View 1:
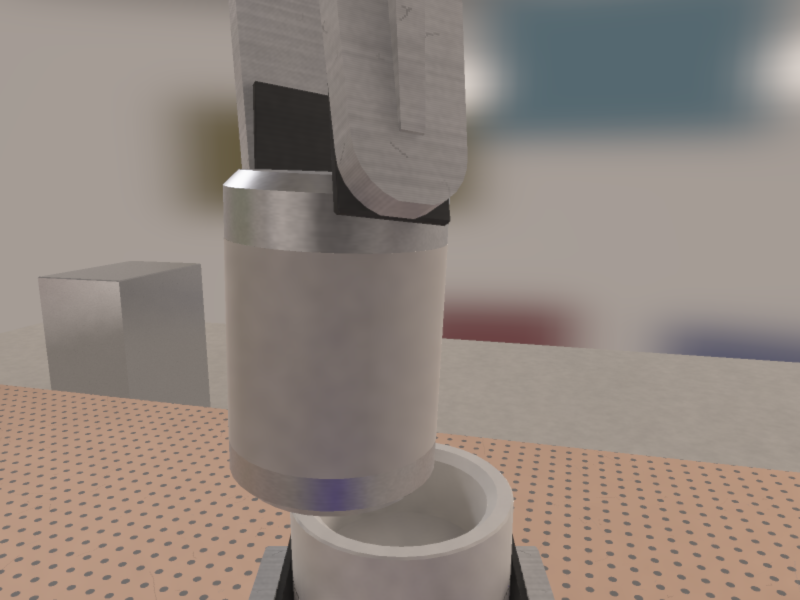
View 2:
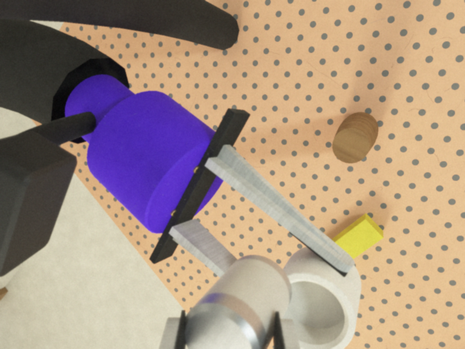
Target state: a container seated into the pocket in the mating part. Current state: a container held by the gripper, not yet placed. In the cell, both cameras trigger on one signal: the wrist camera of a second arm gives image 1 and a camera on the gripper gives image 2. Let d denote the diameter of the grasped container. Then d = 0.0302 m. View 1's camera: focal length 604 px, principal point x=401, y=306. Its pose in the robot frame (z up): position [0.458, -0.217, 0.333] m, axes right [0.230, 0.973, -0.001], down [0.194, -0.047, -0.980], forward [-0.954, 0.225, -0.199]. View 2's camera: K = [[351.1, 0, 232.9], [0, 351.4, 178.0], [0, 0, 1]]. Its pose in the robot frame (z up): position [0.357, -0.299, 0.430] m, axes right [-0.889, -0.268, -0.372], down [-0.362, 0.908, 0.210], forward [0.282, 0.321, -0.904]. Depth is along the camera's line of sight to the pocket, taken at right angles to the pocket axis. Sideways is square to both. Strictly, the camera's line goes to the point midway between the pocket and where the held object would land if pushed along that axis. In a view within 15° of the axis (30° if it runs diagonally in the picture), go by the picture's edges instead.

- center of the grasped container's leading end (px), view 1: x=333, y=467
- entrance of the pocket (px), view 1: x=401, y=488
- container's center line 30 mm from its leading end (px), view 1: x=337, y=271
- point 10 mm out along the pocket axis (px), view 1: x=401, y=442
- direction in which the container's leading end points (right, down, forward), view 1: [-0.04, 0.97, 0.23]
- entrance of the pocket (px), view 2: x=308, y=315
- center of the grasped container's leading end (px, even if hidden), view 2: x=260, y=283
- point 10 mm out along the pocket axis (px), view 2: x=303, y=326
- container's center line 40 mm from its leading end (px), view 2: x=221, y=339
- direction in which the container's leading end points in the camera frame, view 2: [0.41, -0.23, 0.88]
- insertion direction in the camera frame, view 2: [0.40, -0.19, 0.90]
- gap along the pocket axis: 19.4 mm
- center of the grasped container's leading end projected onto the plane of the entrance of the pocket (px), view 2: x=273, y=266
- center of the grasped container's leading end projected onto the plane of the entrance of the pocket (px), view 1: x=336, y=579

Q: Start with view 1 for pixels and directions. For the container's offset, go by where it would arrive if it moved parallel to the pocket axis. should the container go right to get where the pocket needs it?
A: yes

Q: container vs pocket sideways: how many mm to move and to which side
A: 11.7 mm, right

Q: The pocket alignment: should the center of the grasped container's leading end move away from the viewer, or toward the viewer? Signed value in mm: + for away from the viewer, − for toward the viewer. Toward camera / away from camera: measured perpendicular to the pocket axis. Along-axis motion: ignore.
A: 27.0

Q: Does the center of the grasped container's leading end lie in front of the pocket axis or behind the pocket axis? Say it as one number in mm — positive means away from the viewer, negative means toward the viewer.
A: -27.0

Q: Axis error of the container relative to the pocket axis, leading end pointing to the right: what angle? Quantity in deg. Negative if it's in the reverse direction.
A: -2

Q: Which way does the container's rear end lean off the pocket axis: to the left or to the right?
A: right

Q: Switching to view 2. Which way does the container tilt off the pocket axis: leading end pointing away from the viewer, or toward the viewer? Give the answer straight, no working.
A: toward

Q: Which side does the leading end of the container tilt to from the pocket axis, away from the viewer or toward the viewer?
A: toward
